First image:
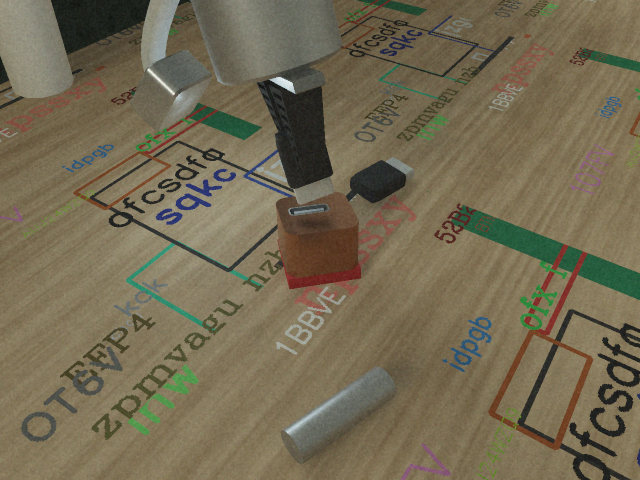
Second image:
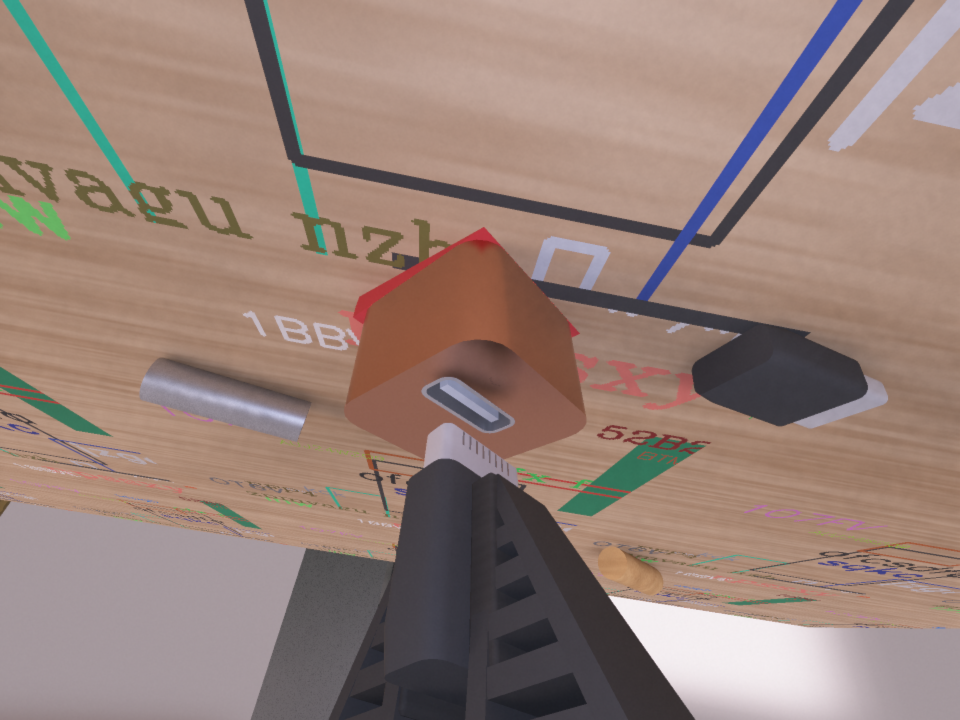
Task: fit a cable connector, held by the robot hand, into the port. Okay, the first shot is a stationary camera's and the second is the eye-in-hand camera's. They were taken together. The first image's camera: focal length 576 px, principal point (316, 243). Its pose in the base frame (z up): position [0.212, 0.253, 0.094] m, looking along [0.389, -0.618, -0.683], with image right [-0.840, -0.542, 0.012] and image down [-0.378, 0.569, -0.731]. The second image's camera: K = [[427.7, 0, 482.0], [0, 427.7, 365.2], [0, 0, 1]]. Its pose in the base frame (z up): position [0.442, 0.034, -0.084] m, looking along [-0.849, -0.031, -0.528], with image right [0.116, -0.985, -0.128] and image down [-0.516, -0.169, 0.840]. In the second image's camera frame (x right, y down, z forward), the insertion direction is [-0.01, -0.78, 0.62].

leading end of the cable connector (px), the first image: (315, 197)
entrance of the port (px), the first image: (308, 209)
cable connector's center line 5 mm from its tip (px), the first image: (313, 189)
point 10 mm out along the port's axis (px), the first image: (308, 194)
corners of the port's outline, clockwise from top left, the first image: (289, 208), (326, 204), (328, 210), (291, 215)
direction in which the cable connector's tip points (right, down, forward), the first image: [0.26, 0.86, 0.44]
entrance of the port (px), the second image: (470, 407)
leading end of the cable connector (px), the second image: (473, 454)
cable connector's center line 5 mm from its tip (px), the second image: (473, 473)
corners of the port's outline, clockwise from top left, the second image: (422, 390), (449, 377), (514, 422), (488, 432)
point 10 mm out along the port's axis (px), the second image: (470, 448)
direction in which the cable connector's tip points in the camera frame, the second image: [0.00, -0.60, 0.80]
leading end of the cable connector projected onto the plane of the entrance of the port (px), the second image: (474, 418)
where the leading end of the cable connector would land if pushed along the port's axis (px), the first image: (316, 210)
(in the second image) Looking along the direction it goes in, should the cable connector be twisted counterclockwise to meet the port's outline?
No.
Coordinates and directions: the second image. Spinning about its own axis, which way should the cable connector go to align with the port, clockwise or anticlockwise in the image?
It should go clockwise.
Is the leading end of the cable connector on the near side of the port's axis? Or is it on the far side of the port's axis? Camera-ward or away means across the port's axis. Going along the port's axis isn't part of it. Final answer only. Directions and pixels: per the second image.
far side
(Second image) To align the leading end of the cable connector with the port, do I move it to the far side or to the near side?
near side
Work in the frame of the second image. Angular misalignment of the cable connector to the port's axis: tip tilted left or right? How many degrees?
1 degree right
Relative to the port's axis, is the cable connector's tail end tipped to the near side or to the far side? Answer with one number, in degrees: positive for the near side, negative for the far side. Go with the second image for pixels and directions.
15
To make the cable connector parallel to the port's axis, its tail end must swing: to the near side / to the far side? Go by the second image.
far side
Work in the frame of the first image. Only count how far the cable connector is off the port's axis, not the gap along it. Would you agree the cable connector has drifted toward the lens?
Yes
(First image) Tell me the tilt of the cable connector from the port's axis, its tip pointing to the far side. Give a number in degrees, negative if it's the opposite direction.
-7
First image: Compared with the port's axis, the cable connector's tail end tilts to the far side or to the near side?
far side
